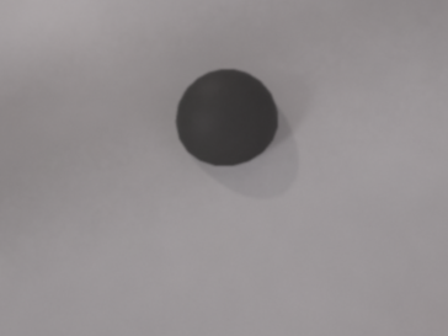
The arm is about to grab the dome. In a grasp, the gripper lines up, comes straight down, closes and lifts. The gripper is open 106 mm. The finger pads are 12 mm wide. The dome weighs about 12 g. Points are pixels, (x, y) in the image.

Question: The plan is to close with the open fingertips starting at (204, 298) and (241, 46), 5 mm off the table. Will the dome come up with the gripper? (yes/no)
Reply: yes
